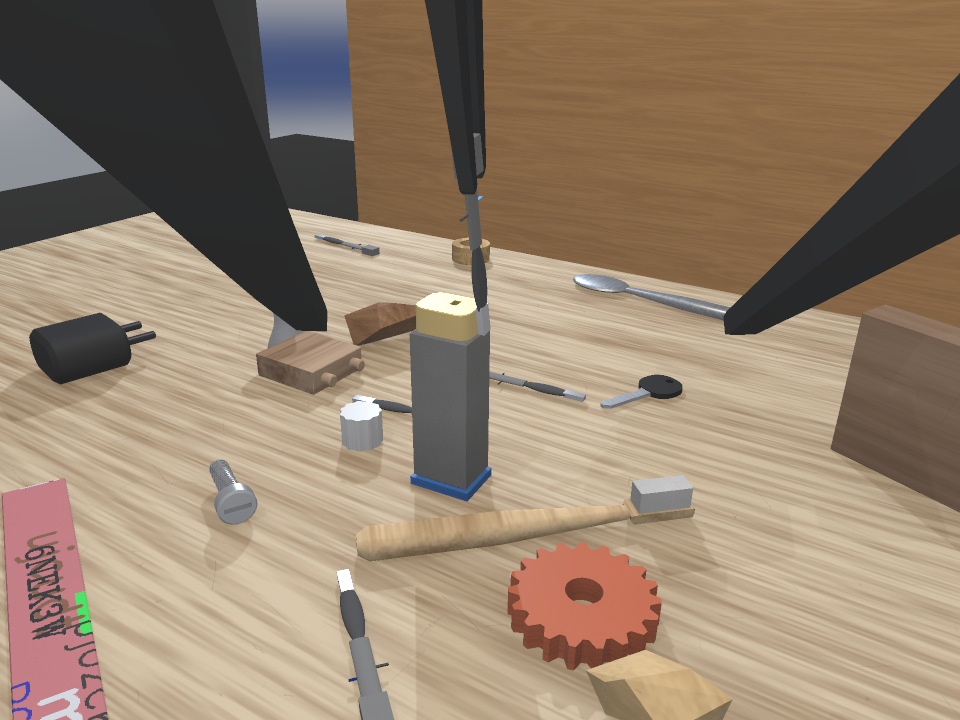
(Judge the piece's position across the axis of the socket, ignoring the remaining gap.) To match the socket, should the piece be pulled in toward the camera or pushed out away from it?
Pushed out
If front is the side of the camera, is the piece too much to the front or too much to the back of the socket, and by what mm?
Too much to the front, 30 mm.
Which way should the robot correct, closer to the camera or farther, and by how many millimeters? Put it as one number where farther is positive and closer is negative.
+30 mm
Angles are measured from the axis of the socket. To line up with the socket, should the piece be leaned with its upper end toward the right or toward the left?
Its upper end should be leaned toward the right.
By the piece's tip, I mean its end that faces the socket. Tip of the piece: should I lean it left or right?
Left.
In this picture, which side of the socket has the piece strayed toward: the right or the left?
It has strayed toward the right.
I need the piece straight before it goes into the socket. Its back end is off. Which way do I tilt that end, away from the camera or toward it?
Away from the camera.
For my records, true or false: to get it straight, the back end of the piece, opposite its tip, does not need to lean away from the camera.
False
